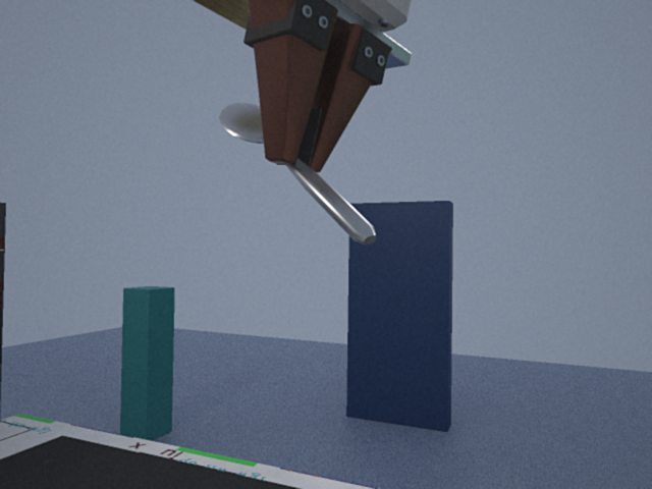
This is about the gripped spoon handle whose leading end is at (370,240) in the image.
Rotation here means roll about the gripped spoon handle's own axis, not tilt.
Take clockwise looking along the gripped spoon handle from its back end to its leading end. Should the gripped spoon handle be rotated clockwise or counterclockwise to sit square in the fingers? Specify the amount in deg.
30.9 degrees counterclockwise
